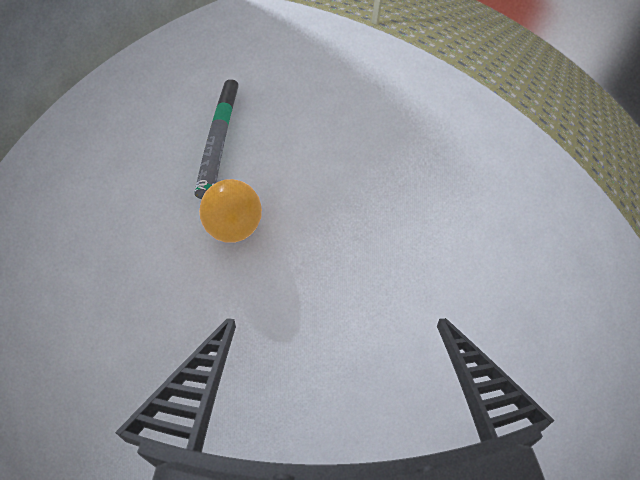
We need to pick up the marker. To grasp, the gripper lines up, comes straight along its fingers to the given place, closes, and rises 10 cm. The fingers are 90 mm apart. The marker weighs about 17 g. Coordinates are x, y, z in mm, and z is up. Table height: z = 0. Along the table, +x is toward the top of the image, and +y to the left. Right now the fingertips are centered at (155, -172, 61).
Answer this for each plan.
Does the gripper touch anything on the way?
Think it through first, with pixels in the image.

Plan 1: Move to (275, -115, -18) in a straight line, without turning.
Path of the gripper's tip: (339, 326) to (261, 188)
Height above the table: 61 mm to -18 mm
After 72 mm, a finger hits the ball at (217, 234).
Answer: Yes.
